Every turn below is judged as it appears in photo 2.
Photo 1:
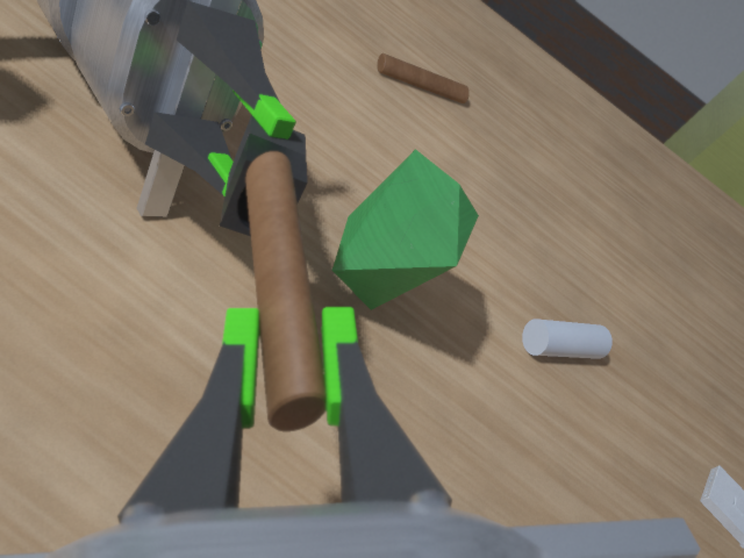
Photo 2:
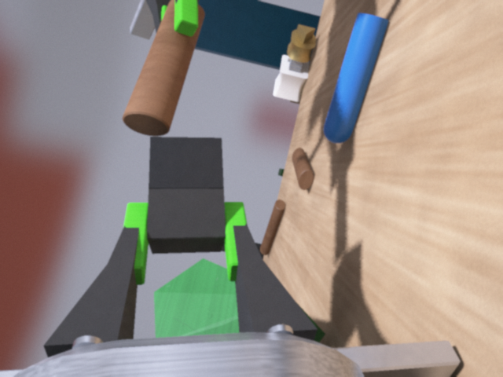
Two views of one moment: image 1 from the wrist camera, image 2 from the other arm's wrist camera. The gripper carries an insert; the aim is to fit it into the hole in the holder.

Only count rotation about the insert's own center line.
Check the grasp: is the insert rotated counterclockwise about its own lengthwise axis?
Yes
